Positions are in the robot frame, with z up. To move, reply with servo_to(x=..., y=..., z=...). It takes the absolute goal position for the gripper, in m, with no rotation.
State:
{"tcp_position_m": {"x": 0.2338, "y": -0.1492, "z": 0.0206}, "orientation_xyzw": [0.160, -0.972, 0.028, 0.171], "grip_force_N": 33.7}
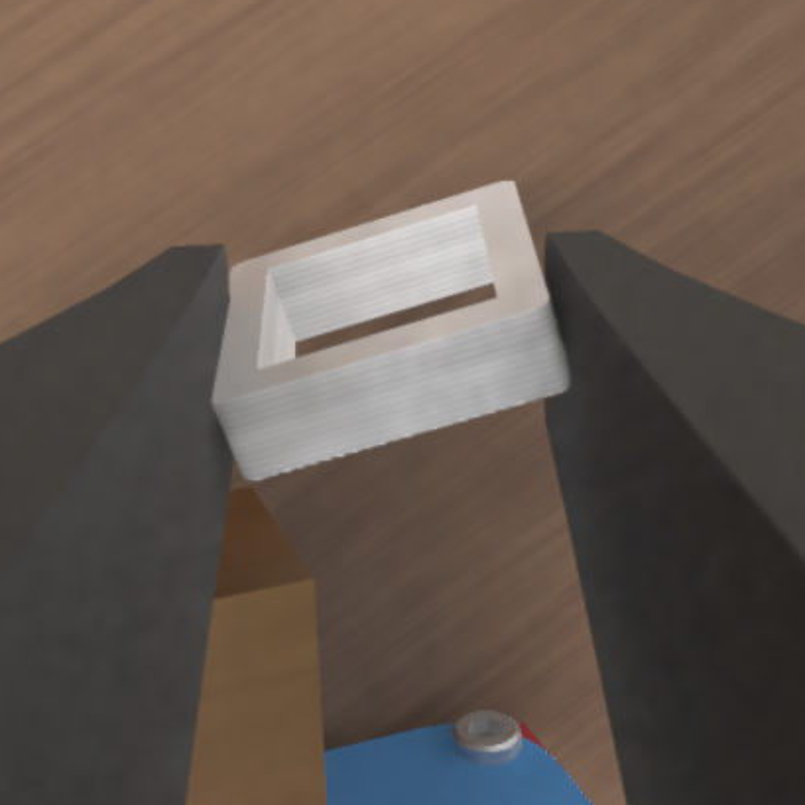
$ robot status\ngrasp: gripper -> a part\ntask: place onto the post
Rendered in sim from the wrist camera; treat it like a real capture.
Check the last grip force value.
33.7 N
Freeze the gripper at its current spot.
servo_to(x=0.2338, y=-0.1492, z=0.0206)
